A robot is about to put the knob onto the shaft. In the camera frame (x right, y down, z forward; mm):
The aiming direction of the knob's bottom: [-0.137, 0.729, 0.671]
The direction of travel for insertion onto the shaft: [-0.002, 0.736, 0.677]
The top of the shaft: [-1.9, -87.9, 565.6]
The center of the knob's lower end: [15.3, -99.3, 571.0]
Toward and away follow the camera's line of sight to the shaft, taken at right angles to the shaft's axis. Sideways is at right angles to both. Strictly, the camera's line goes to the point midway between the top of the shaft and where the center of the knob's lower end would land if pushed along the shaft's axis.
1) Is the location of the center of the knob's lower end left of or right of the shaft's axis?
right
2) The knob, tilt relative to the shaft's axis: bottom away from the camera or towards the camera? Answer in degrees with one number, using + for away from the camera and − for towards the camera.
0
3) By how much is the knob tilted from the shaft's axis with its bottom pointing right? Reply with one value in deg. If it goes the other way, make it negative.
-8
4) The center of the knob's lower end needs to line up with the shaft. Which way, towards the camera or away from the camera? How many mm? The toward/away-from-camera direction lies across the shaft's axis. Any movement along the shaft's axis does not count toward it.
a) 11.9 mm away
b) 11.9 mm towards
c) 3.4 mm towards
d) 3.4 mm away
b
